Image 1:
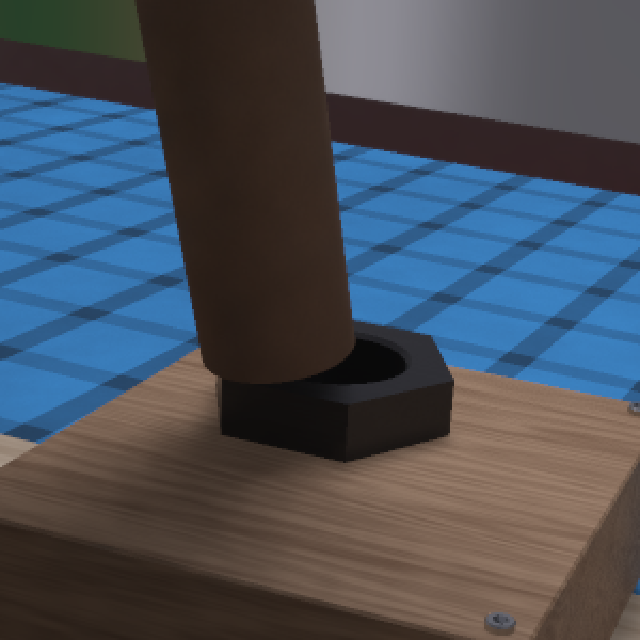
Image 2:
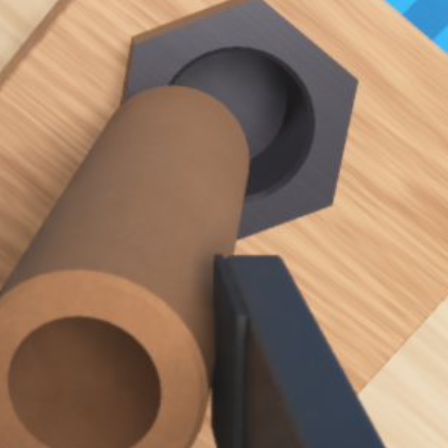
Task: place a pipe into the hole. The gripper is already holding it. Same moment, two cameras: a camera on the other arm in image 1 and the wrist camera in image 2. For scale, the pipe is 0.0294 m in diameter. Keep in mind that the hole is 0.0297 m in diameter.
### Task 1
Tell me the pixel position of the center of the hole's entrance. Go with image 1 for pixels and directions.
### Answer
[332, 355]
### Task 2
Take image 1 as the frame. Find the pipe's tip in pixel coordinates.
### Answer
[278, 347]
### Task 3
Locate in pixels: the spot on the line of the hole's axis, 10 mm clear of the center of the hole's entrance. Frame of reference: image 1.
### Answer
[335, 307]
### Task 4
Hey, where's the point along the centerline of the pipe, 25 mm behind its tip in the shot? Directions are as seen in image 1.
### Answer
[259, 223]
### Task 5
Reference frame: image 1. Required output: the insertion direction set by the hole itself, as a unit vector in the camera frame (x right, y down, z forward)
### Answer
[-0.08, 0.89, 0.44]
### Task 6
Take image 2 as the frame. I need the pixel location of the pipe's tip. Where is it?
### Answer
[173, 159]
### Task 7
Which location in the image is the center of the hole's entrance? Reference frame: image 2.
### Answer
[235, 126]
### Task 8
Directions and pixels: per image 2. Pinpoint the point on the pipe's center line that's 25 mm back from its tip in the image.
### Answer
[158, 198]
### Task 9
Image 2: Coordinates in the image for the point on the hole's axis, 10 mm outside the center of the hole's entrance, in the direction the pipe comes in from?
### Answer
[241, 136]
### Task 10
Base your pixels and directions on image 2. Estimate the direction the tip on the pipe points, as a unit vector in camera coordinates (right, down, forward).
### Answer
[0.16, -0.27, 0.95]
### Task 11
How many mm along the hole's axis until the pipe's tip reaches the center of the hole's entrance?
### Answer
4.2 mm
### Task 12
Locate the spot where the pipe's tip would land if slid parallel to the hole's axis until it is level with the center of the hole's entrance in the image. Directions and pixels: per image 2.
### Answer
[171, 154]
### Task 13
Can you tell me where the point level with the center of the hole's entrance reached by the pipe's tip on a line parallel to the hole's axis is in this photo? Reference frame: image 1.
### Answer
[278, 368]
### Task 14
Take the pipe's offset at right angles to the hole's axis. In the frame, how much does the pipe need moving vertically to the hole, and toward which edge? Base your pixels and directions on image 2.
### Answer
5.7 mm, toward the top edge
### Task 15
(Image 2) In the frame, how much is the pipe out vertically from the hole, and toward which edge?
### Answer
5.7 mm, toward the bottom edge
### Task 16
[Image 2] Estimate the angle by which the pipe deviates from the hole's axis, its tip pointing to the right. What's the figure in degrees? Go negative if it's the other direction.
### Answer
+11
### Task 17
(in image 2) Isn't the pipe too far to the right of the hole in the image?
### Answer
No
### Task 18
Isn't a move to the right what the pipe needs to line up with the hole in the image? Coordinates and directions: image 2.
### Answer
Yes
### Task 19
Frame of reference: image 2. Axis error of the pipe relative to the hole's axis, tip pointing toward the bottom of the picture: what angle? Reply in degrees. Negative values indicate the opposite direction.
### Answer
-3
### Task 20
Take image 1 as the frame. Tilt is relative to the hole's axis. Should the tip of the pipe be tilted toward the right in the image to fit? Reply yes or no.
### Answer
no
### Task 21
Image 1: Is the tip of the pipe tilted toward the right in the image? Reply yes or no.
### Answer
yes
